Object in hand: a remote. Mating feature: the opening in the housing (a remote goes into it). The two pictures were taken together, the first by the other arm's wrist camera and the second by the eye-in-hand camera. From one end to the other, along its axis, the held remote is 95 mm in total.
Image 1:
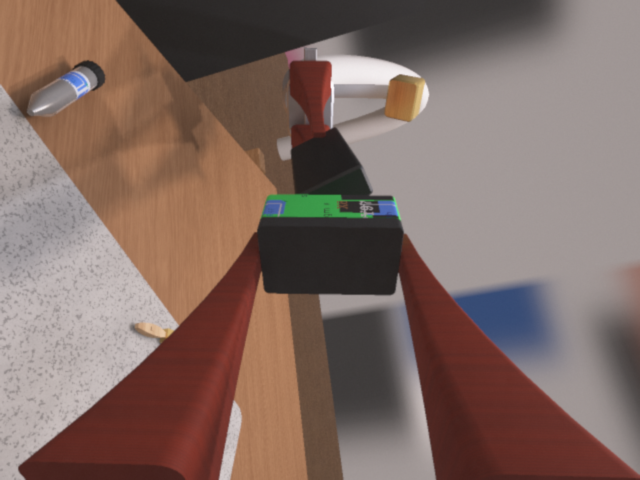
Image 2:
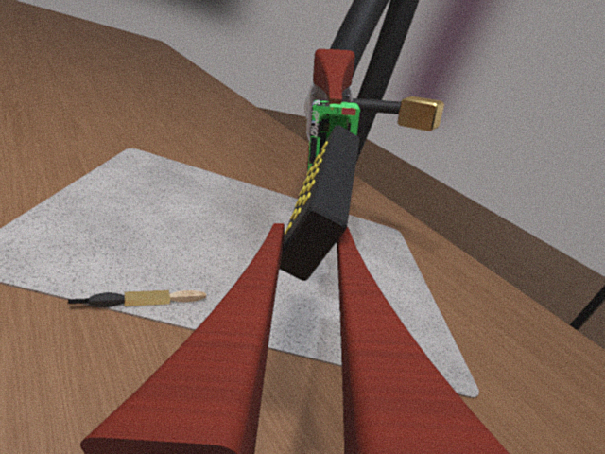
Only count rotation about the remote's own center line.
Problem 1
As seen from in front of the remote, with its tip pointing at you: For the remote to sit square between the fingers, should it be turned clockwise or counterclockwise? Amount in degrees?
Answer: Clockwise, 26°

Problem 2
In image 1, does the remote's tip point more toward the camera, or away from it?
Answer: Toward
